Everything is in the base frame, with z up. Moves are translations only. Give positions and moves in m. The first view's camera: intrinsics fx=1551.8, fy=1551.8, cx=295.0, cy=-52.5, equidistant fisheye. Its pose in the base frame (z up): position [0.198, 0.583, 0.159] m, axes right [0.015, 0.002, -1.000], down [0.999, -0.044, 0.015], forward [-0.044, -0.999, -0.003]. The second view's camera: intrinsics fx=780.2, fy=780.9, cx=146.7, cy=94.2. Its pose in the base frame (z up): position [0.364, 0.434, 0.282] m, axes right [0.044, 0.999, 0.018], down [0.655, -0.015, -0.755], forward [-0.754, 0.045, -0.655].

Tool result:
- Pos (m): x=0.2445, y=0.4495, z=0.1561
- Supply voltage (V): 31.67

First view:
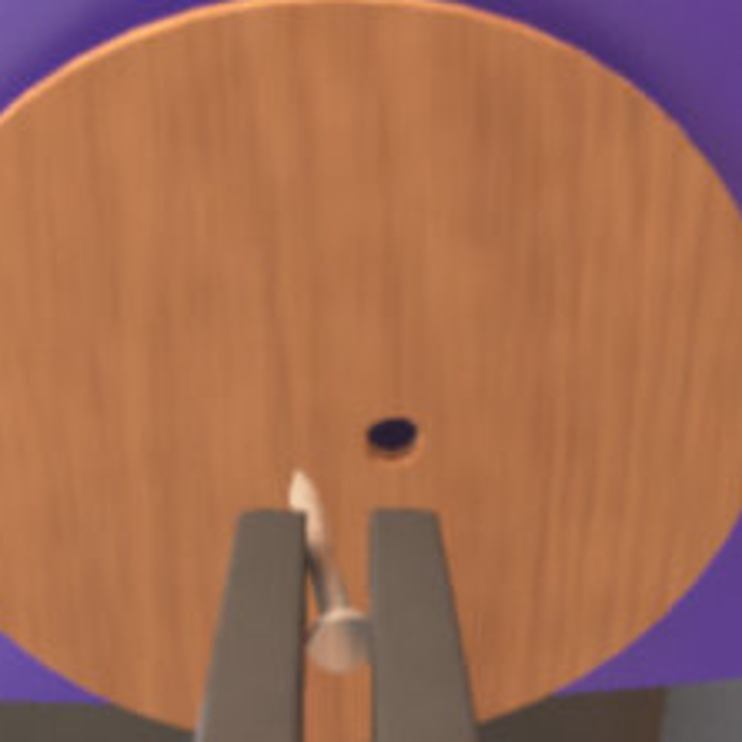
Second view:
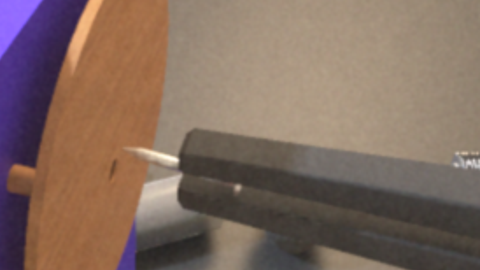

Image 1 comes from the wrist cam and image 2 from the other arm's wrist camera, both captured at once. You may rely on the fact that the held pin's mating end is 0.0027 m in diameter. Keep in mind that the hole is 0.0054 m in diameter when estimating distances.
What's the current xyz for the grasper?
x=0.2445, y=0.4495, z=0.1561

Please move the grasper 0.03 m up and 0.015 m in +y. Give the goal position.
x=0.2445, y=0.4645, z=0.1861
